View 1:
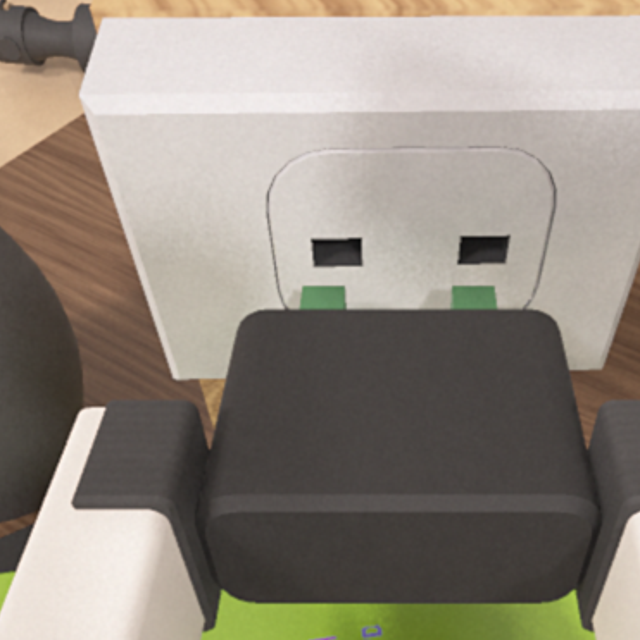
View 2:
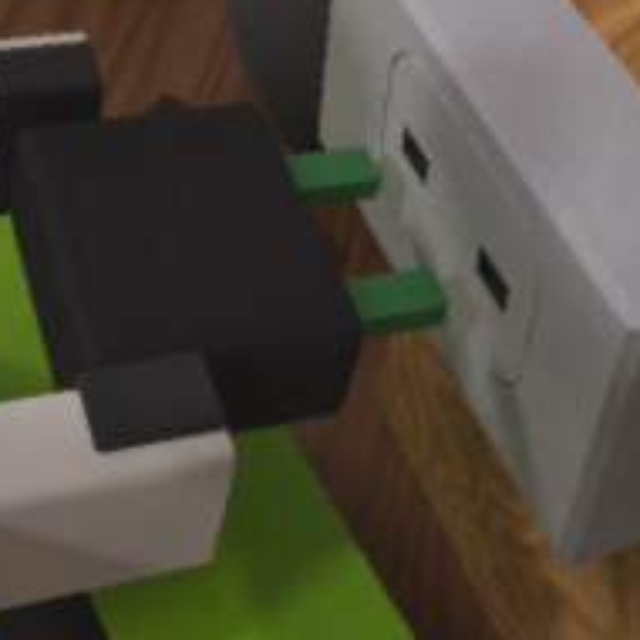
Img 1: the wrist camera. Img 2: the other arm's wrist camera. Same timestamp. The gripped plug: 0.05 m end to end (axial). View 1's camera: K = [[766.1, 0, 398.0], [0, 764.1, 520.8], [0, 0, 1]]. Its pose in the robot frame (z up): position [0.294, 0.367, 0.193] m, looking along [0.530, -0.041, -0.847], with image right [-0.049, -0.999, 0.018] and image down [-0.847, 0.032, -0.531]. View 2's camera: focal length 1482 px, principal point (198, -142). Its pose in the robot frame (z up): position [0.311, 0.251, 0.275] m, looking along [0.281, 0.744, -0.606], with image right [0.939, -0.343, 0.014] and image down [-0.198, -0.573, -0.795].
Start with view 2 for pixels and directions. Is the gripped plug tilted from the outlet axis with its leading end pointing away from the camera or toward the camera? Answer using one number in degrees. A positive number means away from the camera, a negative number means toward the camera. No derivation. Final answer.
+5
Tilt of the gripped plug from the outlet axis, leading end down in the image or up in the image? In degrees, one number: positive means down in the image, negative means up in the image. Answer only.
+7
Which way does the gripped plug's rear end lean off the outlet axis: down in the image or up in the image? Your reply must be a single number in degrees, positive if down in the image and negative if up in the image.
-7
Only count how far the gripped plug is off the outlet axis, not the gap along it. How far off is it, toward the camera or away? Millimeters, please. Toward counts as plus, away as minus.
-3.9 mm
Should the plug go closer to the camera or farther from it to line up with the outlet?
Closer
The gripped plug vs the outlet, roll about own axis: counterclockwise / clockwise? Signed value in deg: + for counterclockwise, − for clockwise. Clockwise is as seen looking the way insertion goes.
+1
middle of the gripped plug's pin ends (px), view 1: (398, 295)
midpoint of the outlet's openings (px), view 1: (410, 251)
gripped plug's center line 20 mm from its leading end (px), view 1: (398, 381)
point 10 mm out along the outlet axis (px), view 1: (414, 297)
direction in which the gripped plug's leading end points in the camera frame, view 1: [0.00, -0.77, 0.64]
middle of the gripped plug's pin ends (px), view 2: (404, 230)
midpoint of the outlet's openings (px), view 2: (452, 215)
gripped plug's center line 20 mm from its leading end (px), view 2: (267, 252)
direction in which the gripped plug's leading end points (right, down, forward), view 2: [0.94, -0.06, 0.32]
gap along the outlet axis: 5.7 mm
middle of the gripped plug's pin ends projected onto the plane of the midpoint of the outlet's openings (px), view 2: (442, 219)
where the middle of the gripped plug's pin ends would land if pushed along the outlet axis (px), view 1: (396, 269)
